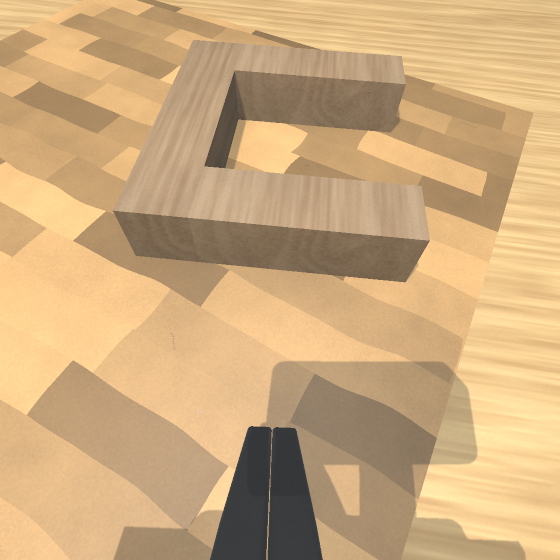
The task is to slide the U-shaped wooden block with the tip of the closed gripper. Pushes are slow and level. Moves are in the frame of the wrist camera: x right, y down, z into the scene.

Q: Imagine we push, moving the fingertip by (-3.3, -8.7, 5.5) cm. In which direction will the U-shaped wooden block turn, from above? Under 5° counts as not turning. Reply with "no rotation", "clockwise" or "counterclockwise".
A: clockwise
